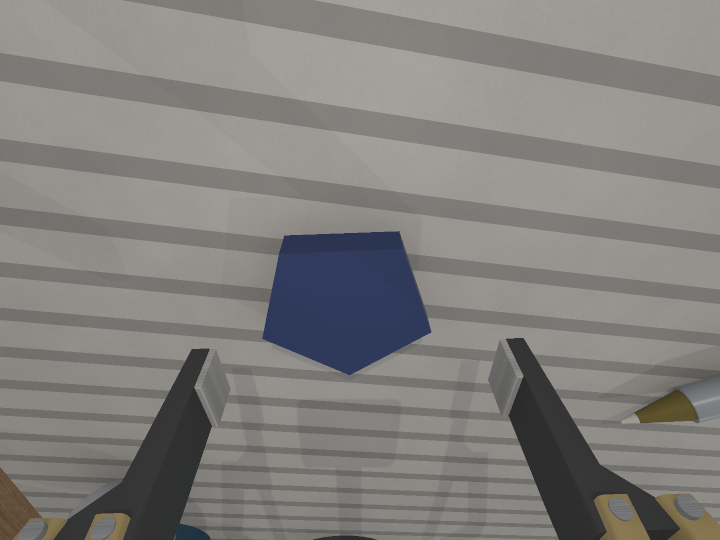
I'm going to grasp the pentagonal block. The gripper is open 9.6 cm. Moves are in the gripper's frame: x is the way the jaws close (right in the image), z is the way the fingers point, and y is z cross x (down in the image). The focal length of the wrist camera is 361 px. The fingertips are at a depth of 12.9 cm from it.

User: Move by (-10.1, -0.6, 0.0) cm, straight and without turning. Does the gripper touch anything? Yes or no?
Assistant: No
